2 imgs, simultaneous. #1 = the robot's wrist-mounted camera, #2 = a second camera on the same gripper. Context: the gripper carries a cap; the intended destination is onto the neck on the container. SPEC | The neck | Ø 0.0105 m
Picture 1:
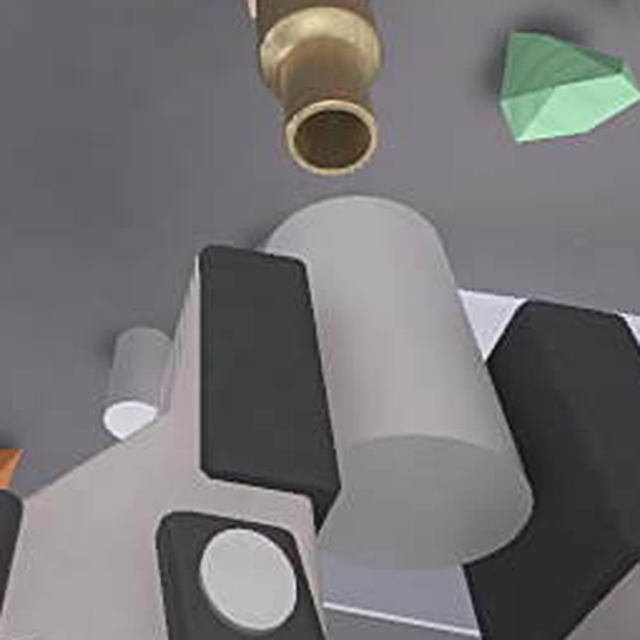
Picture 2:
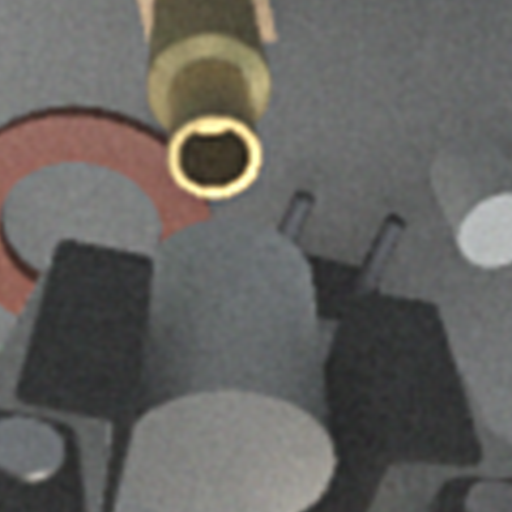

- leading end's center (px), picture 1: (350, 261)
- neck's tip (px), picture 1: (332, 140)
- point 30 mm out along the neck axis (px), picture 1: (364, 343)
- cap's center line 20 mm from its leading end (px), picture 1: (395, 460)
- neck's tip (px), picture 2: (214, 158)
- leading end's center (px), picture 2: (227, 286)
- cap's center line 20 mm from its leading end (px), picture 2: (227, 434)
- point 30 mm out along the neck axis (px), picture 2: (227, 324)
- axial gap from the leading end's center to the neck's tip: 22.0 mm
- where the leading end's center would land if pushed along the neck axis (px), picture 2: (217, 171)
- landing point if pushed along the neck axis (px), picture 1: (329, 126)
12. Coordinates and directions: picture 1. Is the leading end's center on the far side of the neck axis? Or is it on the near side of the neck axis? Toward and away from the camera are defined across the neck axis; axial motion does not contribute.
near side
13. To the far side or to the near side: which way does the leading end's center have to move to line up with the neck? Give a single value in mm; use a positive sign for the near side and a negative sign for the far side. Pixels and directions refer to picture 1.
-1.9
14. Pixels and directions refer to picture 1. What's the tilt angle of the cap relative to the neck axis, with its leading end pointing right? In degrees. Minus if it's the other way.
-3
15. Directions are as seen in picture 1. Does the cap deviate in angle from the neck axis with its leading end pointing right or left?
left
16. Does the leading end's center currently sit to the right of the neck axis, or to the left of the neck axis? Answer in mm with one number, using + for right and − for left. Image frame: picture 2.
+0.3
